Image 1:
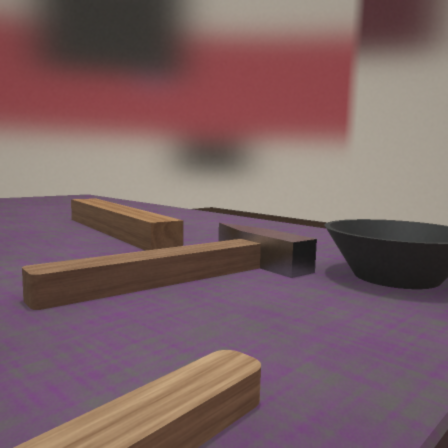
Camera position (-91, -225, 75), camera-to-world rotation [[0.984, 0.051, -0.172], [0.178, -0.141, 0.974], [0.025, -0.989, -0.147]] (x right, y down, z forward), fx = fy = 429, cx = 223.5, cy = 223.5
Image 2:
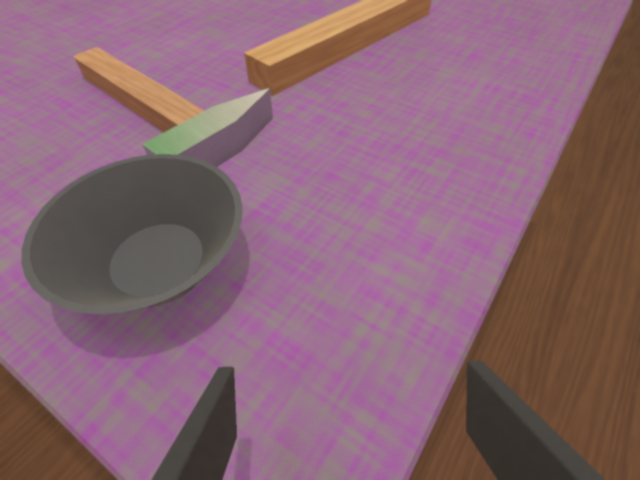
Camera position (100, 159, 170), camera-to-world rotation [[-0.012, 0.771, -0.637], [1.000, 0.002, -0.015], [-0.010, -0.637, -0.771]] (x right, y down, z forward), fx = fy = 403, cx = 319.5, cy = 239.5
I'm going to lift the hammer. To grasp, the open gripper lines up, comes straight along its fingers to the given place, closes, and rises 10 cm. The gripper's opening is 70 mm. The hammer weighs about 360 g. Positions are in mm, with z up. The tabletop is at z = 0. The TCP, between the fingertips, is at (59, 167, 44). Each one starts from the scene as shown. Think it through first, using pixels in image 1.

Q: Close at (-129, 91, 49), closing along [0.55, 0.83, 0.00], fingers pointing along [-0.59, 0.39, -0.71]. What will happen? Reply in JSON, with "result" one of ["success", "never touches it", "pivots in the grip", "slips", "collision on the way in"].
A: Open fingertips: (215, 198) and (276, 194)
Their height above the table: 49 mm
Way in: clear.
Between the pads: nothing. They close 24 mm to the side of it.
Answer: {"result": "never touches it"}

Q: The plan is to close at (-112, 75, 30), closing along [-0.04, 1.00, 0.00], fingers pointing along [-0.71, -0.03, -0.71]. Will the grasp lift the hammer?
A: Open fingertips: (265, 234) and (269, 219)
Their height above the table: 30 mm
Way in: clear.
The fingers overlap it by 3 mm from their tips.
They meet a corner or a slope.
That's too steep for friction to hold.
Answer: No

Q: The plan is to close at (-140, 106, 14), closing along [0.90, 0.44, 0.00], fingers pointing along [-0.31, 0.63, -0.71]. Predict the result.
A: Open fingertips: (191, 239) and (275, 236)
Their height above the table: 14 mm
Way in: clear.
The fingers overlap it by 25 mm from their tips.
Width at the pads: 30 mm
Once gripped, the pads press on it about 10° from head-on.
Weight: about 360 g
Center of mass: (256, 249)
The pads can hold that.
Answer: It's held firmly, and lifts cleanly.
